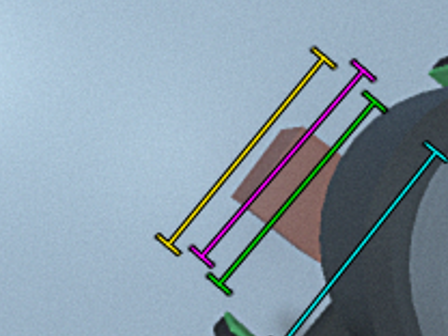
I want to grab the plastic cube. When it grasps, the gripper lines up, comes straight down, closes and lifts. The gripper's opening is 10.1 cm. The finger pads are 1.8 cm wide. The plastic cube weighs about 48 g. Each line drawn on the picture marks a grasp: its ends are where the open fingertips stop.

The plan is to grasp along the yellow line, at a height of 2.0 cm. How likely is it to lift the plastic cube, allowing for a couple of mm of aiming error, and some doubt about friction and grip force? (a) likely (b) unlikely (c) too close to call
b
